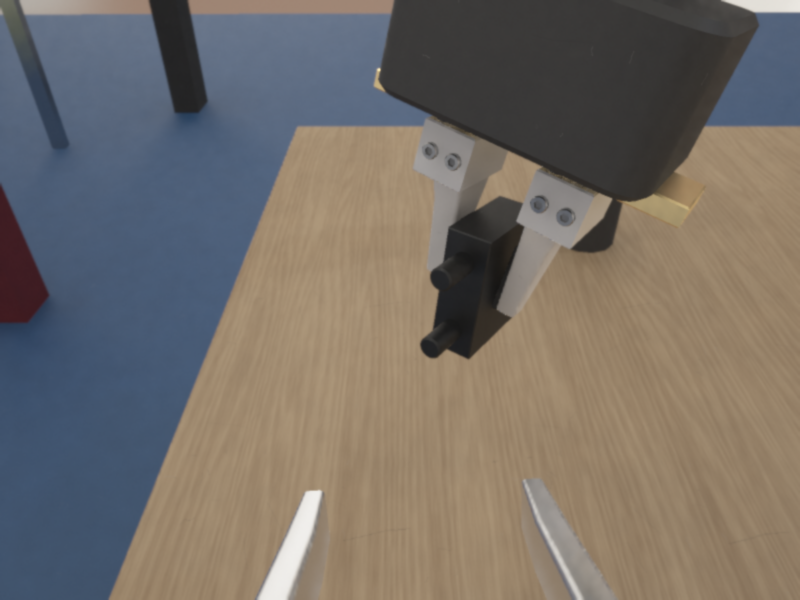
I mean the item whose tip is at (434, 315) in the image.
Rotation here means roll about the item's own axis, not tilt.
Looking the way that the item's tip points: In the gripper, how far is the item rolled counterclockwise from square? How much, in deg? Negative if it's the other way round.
-9
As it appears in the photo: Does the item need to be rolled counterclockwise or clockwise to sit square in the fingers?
Clockwise
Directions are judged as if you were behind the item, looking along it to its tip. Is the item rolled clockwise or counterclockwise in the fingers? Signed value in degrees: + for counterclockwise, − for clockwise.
-9
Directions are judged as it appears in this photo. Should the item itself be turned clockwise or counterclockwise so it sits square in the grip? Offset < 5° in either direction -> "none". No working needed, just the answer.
Clockwise
